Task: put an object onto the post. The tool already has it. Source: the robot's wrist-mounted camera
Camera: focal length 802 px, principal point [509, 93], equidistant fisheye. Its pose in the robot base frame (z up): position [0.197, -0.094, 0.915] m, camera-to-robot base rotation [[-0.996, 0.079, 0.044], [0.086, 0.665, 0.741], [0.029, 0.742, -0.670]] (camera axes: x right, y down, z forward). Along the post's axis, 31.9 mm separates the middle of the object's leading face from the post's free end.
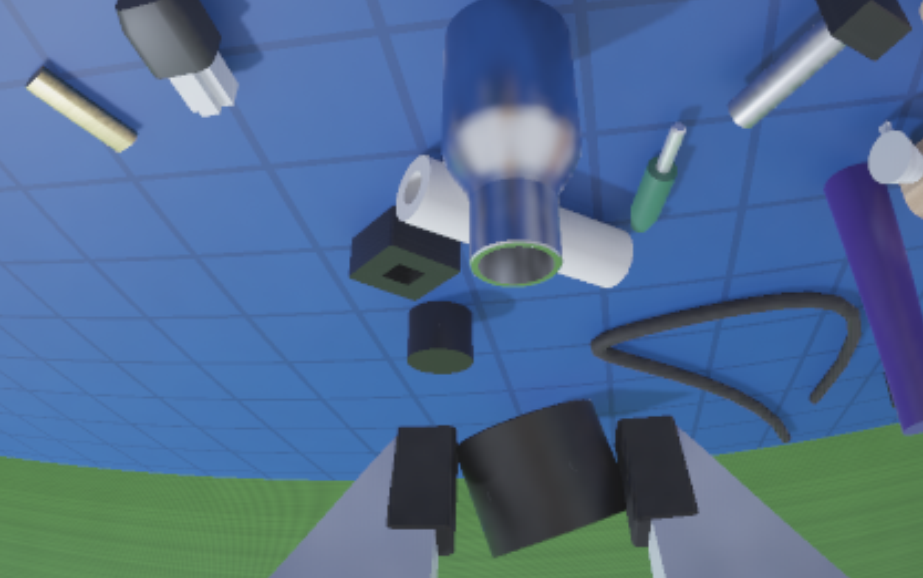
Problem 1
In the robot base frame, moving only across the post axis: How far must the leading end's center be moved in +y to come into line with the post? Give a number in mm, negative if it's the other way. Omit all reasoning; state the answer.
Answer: 2.3
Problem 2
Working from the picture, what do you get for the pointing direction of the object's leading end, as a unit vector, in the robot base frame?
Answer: [0.29, -0.17, -0.94]
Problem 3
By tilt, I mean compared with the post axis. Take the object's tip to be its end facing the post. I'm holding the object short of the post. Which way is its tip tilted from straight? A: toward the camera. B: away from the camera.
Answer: A
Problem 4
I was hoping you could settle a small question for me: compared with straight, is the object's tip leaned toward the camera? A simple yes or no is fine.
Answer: Yes
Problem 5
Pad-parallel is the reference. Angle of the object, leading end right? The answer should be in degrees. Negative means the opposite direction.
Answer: -18
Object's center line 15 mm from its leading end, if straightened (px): [526, 514]
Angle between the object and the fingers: 40°
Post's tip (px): [516, 266]
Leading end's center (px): [523, 426]
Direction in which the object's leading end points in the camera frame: [-0.33, -0.79, 0.52]
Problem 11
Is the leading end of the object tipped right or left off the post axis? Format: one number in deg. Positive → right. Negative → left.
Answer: -17
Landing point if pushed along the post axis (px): [516, 259]
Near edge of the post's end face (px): [515, 241]
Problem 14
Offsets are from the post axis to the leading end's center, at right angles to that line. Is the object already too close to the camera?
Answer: Yes
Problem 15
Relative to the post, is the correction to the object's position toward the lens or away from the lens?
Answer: Away from the lens
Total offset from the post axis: 2.3 mm
